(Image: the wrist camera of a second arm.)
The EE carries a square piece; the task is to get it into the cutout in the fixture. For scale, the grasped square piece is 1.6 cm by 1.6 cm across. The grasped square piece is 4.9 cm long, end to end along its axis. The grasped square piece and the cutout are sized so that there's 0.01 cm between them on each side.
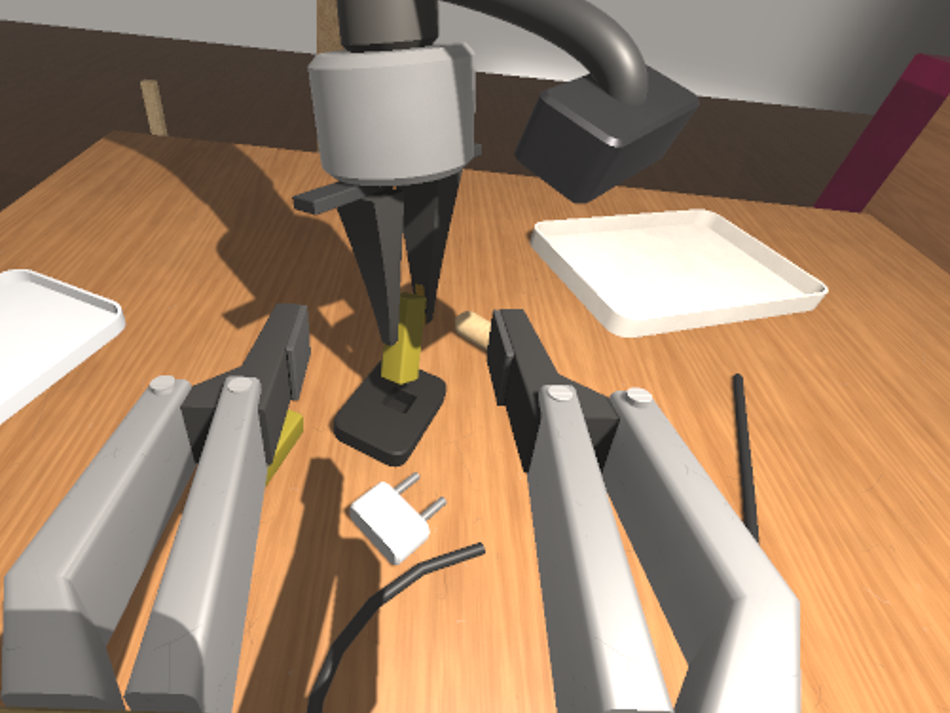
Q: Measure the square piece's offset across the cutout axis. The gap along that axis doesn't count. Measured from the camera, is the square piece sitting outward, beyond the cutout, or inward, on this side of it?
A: Outward

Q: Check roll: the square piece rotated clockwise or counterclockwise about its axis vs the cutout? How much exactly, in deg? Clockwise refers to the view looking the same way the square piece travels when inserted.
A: Clockwise, 17°

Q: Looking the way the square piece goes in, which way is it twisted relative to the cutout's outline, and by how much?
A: Clockwise, 17°

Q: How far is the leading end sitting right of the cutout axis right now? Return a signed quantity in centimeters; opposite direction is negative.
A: -0.16

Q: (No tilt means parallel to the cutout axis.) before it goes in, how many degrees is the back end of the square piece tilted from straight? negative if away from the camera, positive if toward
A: -26°

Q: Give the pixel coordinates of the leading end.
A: (399, 378)

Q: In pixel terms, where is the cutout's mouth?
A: (399, 399)

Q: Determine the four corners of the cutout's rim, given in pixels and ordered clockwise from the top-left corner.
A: (393, 385), (417, 396), (405, 414), (380, 402)

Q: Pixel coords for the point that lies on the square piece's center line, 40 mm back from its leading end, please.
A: (405, 310)

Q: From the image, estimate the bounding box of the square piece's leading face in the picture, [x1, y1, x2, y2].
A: [381, 372, 417, 384]

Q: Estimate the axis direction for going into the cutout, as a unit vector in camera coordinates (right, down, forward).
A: [-0.08, 0.75, 0.65]

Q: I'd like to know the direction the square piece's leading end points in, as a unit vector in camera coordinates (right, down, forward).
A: [-0.09, 0.96, 0.25]

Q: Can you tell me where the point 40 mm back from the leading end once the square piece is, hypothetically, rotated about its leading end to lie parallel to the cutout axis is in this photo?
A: (406, 325)
